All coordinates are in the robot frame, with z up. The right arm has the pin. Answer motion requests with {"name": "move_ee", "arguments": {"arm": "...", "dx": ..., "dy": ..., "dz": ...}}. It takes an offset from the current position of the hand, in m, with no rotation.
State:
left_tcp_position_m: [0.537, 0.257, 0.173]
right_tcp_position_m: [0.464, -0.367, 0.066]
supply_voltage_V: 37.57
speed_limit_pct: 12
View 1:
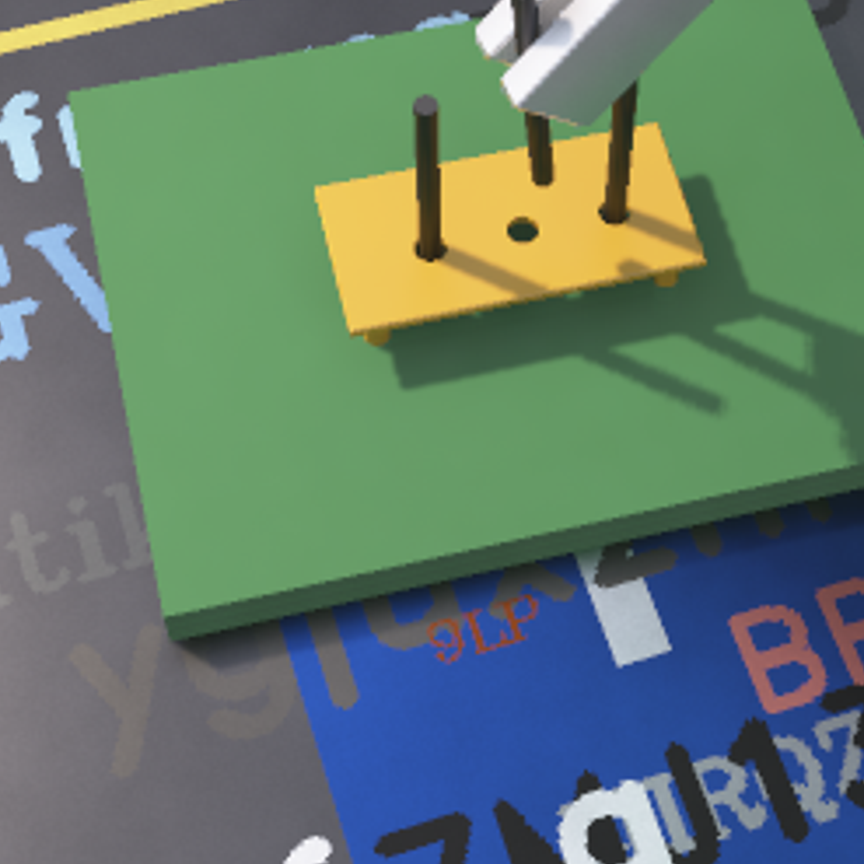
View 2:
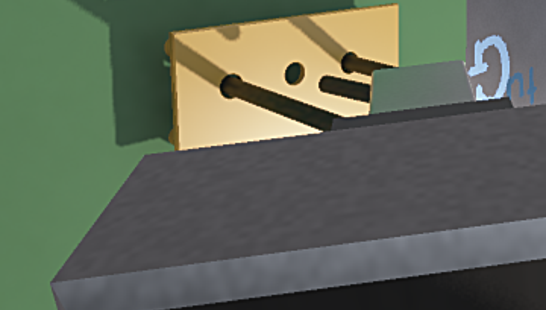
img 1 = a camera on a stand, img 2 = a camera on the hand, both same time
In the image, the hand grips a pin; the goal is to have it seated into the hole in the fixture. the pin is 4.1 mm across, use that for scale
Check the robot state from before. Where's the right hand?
[0.464, -0.367, 0.066]
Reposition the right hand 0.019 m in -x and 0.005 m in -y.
{"name": "move_ee", "arguments": {"arm": "right", "dx": -0.019, "dy": -0.005, "dz": 0.000}}
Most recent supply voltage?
37.57 V
